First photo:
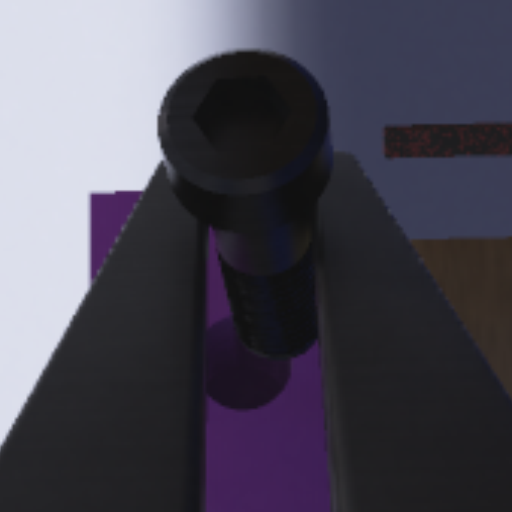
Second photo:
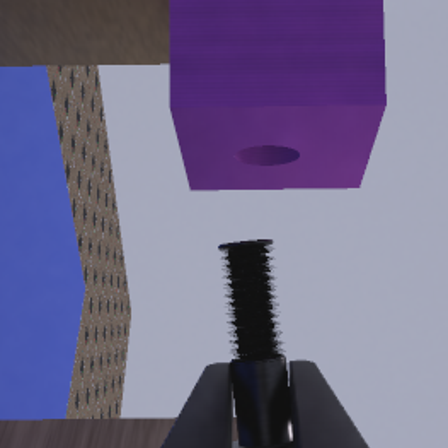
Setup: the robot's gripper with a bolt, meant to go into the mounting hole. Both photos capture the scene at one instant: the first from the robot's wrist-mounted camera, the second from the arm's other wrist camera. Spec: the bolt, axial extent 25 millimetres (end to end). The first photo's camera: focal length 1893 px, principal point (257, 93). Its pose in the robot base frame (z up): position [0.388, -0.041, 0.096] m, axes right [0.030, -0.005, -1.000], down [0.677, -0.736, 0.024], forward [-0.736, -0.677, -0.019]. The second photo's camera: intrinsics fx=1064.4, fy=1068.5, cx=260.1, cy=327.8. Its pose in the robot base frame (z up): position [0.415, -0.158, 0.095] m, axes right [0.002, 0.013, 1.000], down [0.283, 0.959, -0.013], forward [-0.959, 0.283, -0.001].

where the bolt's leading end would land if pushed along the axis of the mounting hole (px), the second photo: (244, 157)
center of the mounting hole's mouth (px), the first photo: (243, 361)
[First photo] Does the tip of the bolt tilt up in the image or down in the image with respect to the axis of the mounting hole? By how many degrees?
10° down
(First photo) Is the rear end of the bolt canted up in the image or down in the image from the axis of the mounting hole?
up
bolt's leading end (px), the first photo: (279, 320)
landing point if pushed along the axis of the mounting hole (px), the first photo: (277, 356)
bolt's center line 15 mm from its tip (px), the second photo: (260, 387)
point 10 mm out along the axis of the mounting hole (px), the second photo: (268, 250)
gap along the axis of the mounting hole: 9.0 mm
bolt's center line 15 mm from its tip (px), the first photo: (259, 208)
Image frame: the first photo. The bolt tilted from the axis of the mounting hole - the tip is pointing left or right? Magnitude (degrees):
6° right
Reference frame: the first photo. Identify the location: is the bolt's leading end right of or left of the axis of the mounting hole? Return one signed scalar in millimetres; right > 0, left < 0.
2.3
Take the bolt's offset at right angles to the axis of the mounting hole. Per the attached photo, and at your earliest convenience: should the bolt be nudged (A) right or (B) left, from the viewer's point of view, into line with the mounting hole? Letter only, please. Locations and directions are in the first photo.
B
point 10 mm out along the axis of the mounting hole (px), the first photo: (243, 322)
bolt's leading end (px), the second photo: (245, 242)
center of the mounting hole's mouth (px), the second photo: (267, 155)
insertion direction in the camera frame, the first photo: [-0.01, 0.38, 0.92]
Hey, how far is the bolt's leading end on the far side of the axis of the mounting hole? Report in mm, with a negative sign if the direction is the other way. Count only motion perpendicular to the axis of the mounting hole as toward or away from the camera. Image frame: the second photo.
0.3
